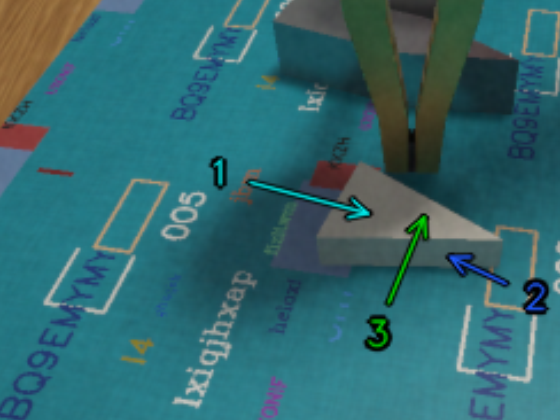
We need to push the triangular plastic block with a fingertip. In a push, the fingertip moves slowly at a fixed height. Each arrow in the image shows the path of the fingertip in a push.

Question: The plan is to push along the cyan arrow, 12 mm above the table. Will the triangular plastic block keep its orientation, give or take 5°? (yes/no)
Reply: yes
